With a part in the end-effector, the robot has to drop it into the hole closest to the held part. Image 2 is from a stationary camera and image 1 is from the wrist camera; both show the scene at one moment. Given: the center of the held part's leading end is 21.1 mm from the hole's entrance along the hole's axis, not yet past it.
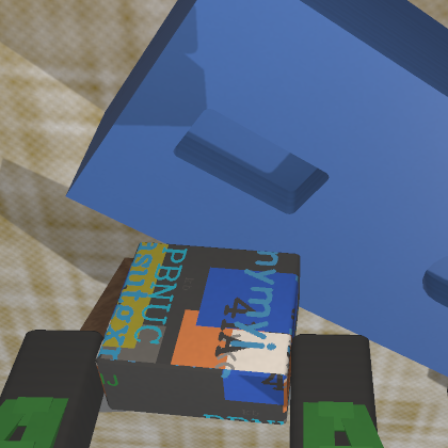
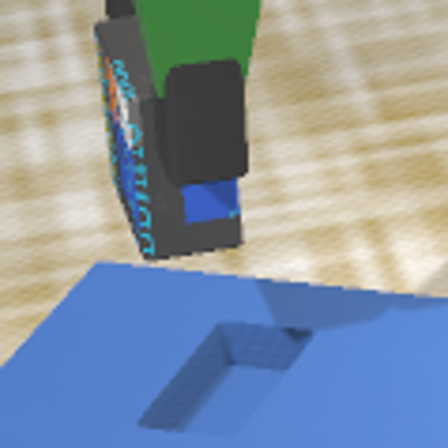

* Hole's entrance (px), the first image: [251, 164]
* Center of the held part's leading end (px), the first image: [221, 272]
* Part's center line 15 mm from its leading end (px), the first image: [201, 359]
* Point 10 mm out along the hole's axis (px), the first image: [245, 206]
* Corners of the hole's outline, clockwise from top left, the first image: [207, 106], [332, 176], [290, 216], [170, 153]
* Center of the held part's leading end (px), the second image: [176, 213]
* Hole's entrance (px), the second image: [227, 377]
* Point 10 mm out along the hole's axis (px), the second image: [217, 302]
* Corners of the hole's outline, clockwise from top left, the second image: [220, 320], [318, 331], [234, 438], [132, 426]
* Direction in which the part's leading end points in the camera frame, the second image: [0.06, 0.90, 0.43]
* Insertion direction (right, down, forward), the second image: [0.08, 0.88, 0.47]
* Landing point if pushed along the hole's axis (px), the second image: [198, 372]
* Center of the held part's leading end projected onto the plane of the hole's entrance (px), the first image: [238, 177]
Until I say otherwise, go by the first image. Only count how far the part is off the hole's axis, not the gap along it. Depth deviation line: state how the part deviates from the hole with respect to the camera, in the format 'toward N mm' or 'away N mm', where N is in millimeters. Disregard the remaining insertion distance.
away 3 mm
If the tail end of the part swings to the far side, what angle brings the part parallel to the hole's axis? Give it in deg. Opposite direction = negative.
0.9
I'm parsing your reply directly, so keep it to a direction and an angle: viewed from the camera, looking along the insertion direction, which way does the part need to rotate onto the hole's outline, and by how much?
clockwise 34.1°
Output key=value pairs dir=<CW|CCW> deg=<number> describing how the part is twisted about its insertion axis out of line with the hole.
dir=CCW deg=34.1
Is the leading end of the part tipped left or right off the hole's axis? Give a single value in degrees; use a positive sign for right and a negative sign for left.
2.2
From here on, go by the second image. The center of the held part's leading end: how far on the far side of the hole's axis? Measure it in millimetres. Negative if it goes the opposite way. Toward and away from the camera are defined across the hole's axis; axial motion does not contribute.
2
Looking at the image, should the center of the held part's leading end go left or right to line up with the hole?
Right
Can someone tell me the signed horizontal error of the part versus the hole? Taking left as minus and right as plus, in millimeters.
-3 mm
